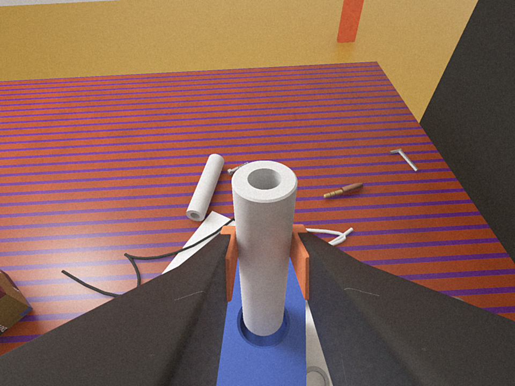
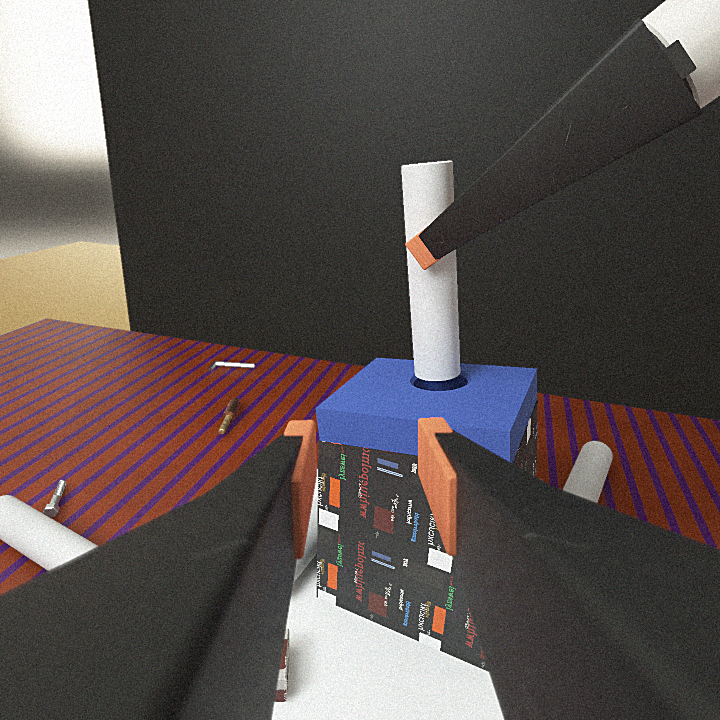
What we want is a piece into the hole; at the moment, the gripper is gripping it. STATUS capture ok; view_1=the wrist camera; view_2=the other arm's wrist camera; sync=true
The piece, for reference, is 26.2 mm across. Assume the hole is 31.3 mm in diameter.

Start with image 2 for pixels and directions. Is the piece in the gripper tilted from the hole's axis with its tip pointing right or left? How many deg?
0 degrees
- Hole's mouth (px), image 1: (263, 320)
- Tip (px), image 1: (263, 315)
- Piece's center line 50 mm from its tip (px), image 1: (263, 272)
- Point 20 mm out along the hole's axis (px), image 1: (263, 305)
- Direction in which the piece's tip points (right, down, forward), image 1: [0.01, 0.76, 0.65]
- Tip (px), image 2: (437, 372)
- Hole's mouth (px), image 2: (440, 379)
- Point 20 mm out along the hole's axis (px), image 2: (438, 346)
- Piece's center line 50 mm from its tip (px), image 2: (433, 288)
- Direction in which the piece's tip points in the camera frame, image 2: [0.10, 0.94, 0.32]
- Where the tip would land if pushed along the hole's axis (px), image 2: (437, 379)
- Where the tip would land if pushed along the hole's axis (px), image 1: (263, 318)
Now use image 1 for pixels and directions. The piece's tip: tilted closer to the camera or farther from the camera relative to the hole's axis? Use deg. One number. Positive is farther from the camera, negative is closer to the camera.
0
